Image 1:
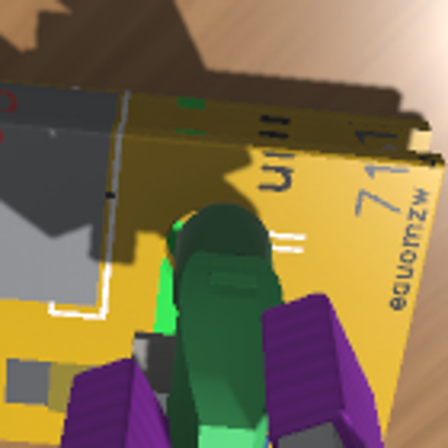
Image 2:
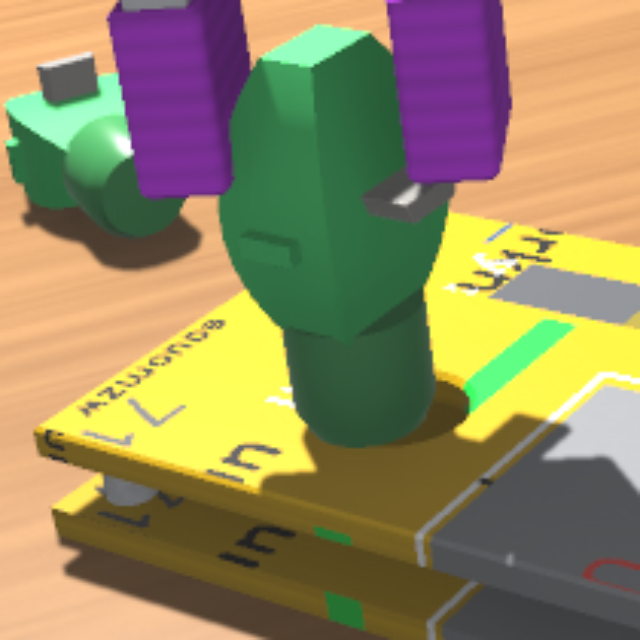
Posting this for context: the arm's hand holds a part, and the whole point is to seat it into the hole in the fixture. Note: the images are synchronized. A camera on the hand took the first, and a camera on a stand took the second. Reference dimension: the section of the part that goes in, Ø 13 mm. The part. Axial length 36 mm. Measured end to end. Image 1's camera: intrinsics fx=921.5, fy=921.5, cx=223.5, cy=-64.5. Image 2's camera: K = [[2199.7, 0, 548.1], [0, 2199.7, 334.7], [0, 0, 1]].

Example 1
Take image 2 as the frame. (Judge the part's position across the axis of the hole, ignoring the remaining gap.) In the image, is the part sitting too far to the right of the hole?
No
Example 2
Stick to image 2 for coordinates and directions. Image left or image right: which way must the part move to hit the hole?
Image right
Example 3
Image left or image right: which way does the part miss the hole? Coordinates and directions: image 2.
Image left
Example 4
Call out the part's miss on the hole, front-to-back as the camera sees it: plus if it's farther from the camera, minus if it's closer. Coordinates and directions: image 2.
-1.6 mm
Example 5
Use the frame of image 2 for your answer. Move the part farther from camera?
Yes
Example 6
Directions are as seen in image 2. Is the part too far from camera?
No
